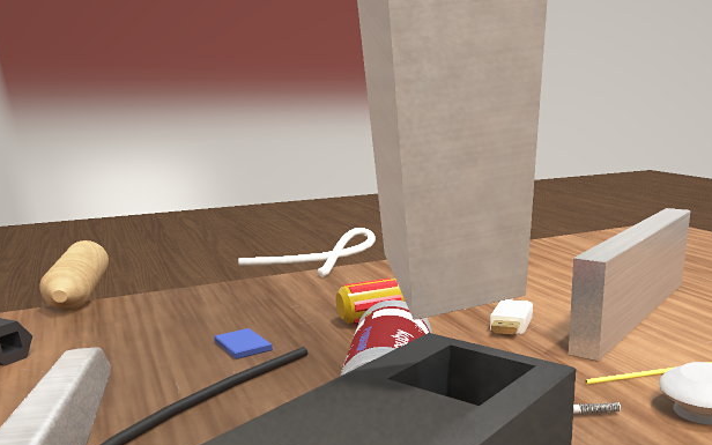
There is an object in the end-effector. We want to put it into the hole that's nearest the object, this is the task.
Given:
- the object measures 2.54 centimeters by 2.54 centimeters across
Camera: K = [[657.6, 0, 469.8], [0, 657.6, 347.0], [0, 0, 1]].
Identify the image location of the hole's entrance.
[463, 372]
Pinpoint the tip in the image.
[452, 276]
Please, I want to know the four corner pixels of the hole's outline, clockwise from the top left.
[386, 378], [450, 344], [536, 365], [479, 406]
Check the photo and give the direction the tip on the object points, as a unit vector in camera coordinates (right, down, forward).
[0.00, 0.73, 0.68]
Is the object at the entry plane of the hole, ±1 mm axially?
no
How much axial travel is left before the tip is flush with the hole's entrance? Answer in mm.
25.8 mm
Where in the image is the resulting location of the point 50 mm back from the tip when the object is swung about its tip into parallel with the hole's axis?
[448, 33]
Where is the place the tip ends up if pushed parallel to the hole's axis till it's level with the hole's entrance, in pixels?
[454, 380]
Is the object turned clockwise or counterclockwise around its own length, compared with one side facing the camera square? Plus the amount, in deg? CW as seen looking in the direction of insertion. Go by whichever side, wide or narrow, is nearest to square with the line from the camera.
counterclockwise, 17 degrees
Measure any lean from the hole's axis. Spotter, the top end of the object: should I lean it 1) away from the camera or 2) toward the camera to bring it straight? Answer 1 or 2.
1
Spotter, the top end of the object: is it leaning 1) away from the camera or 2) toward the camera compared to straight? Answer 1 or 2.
2
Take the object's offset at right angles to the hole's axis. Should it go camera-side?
No.
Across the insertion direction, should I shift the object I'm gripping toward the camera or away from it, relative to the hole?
I should shift it away from the camera.
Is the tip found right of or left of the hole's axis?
left
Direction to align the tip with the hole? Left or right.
right
